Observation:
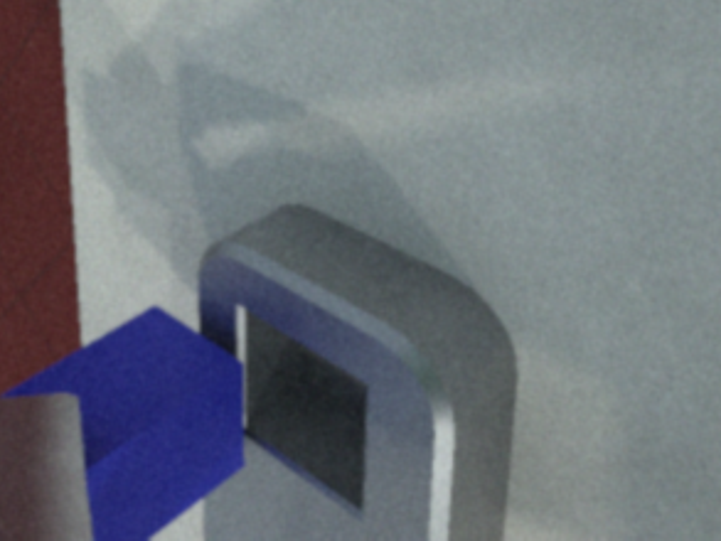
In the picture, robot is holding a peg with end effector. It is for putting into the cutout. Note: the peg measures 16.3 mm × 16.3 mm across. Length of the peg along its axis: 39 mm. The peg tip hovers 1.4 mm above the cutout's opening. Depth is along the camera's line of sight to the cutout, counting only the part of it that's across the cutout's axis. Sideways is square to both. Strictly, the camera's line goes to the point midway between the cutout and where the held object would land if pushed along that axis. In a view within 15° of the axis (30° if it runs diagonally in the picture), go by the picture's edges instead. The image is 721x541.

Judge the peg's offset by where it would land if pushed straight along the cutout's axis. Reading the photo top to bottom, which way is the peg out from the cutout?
Toward the top
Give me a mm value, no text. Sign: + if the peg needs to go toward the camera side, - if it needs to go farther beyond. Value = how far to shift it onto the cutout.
12.9
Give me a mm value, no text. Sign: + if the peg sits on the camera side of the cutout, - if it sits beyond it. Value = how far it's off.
-12.9
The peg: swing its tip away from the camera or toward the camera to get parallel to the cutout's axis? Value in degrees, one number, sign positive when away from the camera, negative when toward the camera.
0
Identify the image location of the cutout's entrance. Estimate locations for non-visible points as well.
(297, 409)
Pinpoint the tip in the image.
(201, 381)
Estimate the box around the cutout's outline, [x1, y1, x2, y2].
[241, 311, 363, 515]
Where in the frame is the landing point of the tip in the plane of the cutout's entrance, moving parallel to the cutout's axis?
(208, 376)
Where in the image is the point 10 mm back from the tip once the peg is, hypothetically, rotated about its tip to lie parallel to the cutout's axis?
(147, 417)
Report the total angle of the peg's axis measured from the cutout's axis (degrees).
0 deg
